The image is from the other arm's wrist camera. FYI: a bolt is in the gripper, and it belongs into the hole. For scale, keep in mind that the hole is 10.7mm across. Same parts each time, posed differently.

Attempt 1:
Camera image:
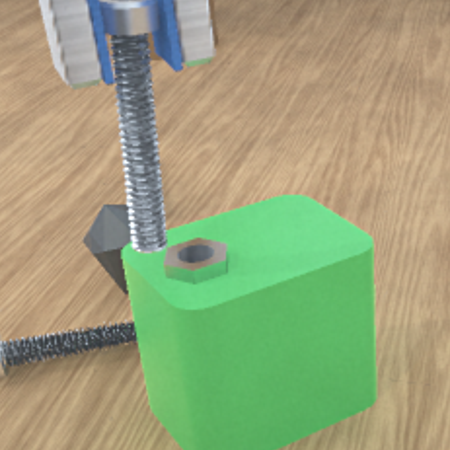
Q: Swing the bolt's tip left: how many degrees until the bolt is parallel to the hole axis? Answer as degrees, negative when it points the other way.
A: -3.4
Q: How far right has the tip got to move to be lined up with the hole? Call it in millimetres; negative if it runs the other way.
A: 12.3
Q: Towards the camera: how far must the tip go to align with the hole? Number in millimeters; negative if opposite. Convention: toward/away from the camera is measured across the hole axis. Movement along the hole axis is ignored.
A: -0.7
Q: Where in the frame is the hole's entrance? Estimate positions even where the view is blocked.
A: (195, 253)
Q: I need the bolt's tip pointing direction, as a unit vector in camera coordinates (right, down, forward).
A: [-0.01, 0.86, 0.50]

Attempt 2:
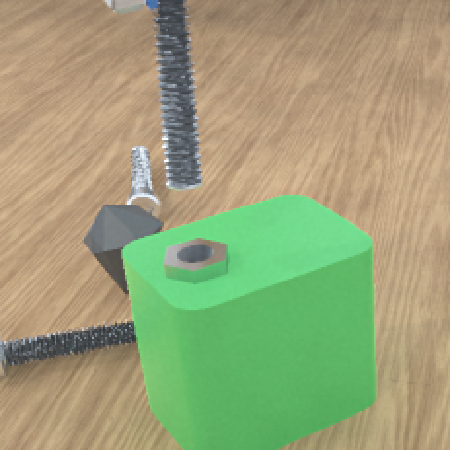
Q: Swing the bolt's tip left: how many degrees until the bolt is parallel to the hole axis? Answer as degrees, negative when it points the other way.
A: -3.5
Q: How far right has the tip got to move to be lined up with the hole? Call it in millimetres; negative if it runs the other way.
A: 0.6
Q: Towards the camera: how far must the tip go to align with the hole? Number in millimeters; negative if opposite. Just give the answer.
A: -1.3
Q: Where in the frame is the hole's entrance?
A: (195, 253)
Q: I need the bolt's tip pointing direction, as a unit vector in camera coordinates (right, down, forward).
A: [0.02, 0.94, 0.35]

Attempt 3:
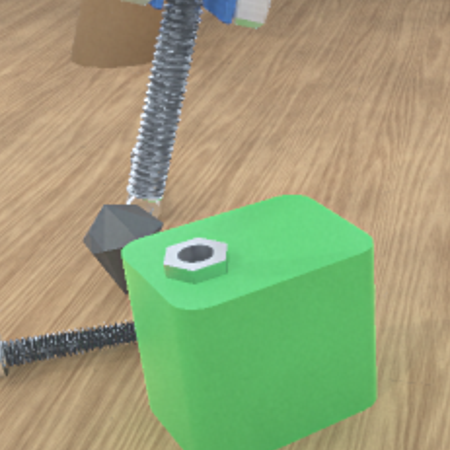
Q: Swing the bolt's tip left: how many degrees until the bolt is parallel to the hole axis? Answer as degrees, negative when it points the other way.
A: -19.3
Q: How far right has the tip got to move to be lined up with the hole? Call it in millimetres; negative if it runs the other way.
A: 11.3
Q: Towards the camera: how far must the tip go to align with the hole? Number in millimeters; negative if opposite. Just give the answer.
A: -3.2
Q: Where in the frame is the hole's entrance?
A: (195, 253)
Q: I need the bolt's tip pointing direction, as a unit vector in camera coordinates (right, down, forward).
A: [-0.27, 0.87, 0.41]

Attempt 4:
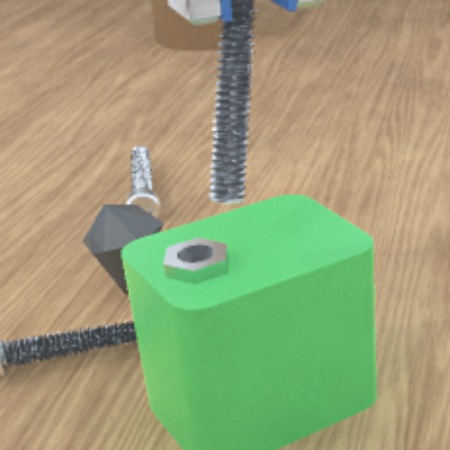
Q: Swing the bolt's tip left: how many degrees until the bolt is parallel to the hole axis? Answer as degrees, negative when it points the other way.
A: -10.1
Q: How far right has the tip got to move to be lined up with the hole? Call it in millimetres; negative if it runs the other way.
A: -10.3
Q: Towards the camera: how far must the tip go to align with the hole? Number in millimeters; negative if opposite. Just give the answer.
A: -2.2
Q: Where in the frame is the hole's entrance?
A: (195, 253)
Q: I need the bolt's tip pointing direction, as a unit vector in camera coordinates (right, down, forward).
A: [-0.10, 0.94, 0.33]

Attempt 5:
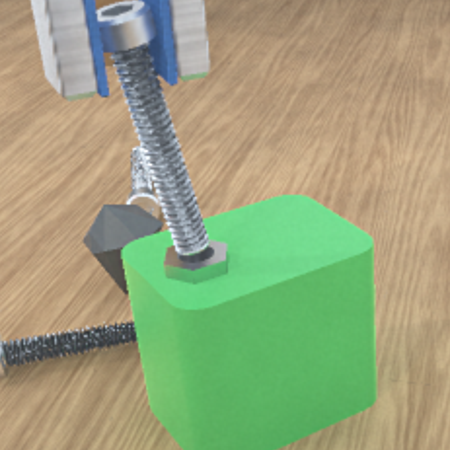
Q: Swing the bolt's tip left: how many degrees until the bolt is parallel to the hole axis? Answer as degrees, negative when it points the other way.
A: 8.6
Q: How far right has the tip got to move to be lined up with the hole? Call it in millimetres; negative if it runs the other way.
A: 0.6
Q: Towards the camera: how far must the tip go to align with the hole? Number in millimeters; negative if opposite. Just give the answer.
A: -1.7
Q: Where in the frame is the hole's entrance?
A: (195, 253)
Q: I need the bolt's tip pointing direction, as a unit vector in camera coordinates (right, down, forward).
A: [0.18, 0.80, 0.57]

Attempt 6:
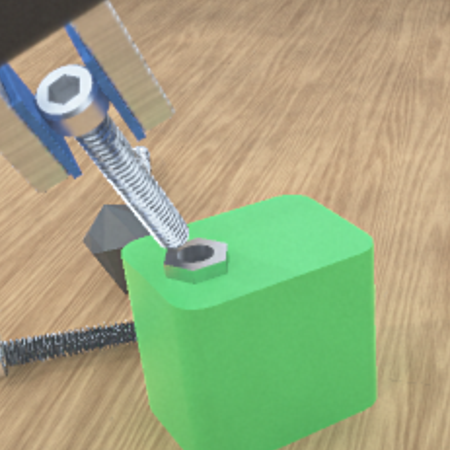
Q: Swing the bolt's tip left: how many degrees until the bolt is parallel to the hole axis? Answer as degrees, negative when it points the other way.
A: 16.4
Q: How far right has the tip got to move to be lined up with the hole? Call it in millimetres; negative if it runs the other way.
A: 5.4
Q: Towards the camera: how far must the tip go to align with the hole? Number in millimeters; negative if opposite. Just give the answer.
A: 7.8
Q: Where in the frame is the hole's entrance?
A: (195, 253)
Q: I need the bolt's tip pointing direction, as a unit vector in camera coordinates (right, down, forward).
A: [0.22, 0.42, 0.88]

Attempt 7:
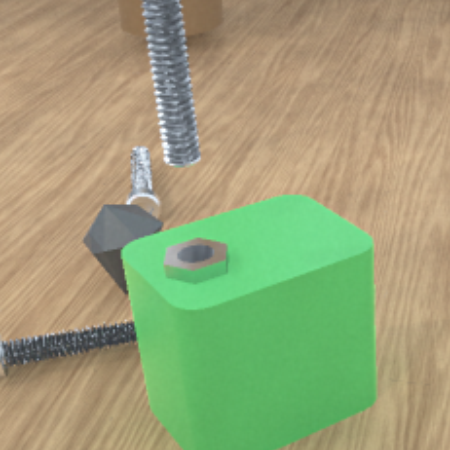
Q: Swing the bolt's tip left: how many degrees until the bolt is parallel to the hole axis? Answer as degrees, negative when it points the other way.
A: 0.0
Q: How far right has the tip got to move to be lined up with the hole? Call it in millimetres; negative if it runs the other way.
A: 0.0
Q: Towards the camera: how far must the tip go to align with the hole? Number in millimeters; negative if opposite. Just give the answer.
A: -0.2
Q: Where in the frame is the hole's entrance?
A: (195, 253)
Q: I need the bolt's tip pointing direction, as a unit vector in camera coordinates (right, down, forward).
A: [0.04, 0.85, 0.53]

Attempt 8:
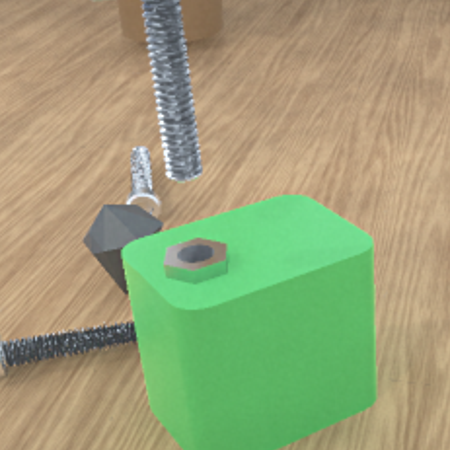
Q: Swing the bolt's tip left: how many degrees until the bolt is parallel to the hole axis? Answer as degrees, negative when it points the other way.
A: 0.0
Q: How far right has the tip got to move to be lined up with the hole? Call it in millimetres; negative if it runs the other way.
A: 0.0
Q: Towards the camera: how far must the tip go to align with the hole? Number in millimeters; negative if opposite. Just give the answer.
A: 0.0
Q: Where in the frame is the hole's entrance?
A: (195, 253)
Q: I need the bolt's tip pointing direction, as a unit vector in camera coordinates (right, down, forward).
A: [0.04, 0.85, 0.53]
